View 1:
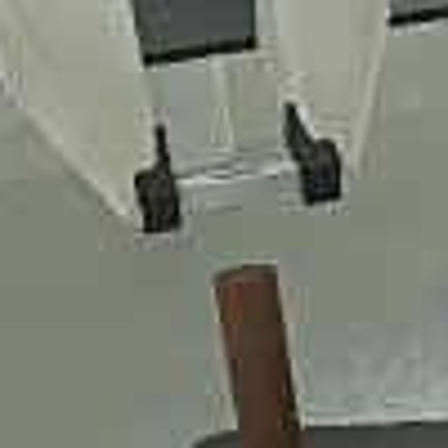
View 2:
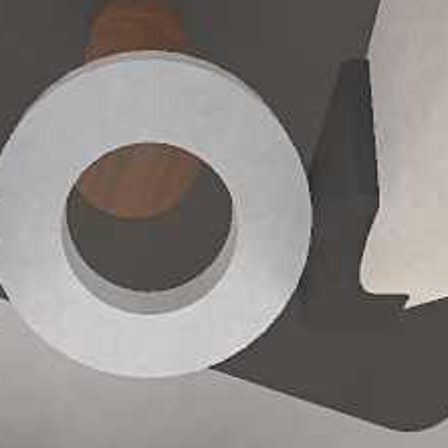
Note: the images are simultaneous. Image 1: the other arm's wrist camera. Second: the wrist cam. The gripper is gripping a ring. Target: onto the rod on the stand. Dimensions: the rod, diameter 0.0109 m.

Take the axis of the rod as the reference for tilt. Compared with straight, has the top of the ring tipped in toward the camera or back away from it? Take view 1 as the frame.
It has tipped 4.8 degrees back away from the camera.

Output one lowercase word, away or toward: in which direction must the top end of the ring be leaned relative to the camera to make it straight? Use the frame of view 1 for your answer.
toward

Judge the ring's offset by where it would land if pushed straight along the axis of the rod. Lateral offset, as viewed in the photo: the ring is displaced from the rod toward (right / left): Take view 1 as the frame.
Right

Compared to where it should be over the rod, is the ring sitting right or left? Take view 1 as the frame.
right

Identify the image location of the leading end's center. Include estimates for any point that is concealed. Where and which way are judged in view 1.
[240, 198]

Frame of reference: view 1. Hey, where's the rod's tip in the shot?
[244, 273]

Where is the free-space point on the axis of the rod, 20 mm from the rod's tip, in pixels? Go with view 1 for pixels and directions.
[226, 159]

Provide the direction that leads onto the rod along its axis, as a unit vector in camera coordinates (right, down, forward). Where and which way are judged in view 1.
[0.14, 0.97, 0.22]

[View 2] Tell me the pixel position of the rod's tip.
[132, 152]

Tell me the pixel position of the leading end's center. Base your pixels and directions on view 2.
[149, 213]

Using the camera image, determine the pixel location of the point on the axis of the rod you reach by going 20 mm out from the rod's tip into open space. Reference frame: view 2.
[127, 255]

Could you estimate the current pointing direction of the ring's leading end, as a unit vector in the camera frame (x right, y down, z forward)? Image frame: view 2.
[0.00, -0.50, 0.87]

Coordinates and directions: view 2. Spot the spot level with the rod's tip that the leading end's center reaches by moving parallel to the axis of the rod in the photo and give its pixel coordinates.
[149, 152]

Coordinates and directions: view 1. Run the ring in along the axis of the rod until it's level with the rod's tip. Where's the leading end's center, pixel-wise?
[252, 272]
